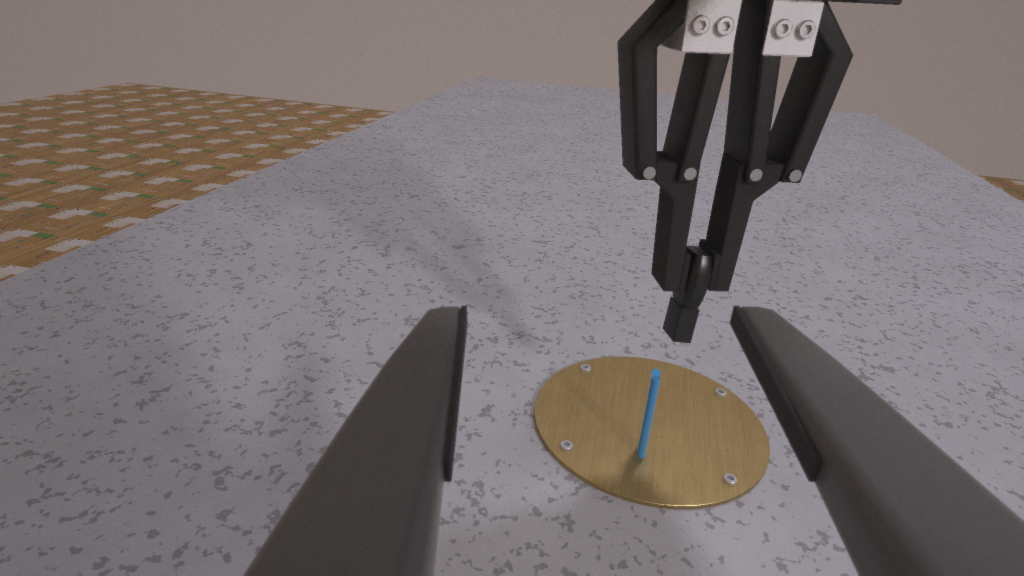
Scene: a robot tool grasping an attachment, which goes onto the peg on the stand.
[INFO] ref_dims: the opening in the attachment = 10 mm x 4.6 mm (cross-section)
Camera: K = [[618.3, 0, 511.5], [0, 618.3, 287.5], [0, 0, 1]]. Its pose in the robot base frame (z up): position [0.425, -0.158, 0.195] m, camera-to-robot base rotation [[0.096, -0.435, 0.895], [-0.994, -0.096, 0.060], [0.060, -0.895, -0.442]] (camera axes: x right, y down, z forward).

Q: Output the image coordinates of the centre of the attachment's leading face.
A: [676, 335]
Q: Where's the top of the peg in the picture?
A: [656, 374]
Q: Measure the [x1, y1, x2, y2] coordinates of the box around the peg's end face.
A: [651, 368, 660, 380]
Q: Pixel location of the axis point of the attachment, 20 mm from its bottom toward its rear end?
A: [687, 291]
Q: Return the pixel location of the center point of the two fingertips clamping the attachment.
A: [689, 282]
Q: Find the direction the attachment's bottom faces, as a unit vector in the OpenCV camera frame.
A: [-0.15, 0.93, 0.34]
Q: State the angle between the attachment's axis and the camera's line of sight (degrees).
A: 69.2
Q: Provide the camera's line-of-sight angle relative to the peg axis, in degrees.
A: 57.8
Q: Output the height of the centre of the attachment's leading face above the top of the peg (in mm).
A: 20.5
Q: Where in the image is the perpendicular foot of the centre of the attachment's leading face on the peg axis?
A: [664, 334]
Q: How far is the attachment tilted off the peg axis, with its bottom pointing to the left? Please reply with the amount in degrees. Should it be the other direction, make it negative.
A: +2.9
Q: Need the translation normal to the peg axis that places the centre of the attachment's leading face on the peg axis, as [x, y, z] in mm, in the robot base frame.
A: [0.5, 5.0, 0.0]
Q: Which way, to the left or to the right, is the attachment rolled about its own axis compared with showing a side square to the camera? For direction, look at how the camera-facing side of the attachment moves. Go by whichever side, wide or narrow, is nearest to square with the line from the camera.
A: right
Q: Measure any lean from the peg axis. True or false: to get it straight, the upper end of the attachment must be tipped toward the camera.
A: True
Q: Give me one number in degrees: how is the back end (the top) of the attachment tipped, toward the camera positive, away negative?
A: -7.7°
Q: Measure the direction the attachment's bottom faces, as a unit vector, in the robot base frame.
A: [-0.12, 0.08, -0.99]
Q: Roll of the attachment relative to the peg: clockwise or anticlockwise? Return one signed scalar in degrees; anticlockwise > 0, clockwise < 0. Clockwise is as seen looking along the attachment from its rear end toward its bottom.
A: +18.6
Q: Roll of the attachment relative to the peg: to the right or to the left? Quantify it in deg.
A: 18.6° right
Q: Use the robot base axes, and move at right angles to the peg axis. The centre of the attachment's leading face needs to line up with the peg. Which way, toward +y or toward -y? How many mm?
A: 5.0 mm +y
